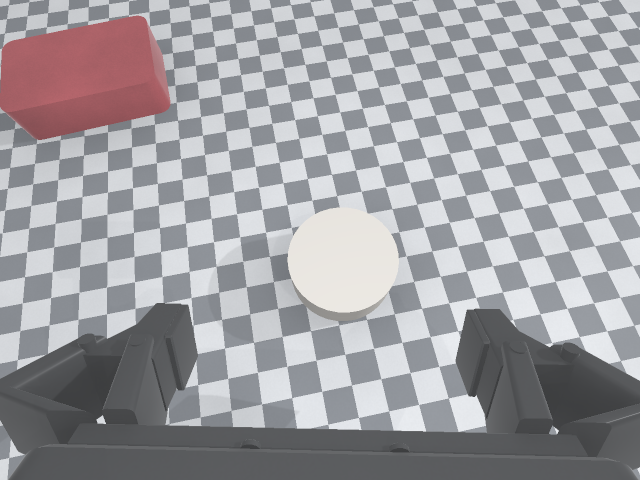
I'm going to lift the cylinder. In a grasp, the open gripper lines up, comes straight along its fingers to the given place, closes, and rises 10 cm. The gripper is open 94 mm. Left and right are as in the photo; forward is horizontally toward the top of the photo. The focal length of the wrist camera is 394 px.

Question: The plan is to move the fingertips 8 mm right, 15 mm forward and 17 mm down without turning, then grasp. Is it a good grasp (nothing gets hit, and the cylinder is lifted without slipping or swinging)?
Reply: No

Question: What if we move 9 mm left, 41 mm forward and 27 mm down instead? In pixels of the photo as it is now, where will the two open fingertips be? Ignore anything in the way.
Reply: (204, 249) and (410, 252)

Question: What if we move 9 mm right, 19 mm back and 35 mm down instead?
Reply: (235, 388) and (460, 393)

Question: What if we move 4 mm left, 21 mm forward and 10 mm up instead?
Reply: (180, 264) and (449, 268)

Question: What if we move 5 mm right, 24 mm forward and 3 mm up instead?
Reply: (212, 263) and (468, 267)

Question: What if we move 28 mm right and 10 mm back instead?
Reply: (270, 358) and (545, 364)

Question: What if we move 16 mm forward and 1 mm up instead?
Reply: (198, 287) and (455, 291)
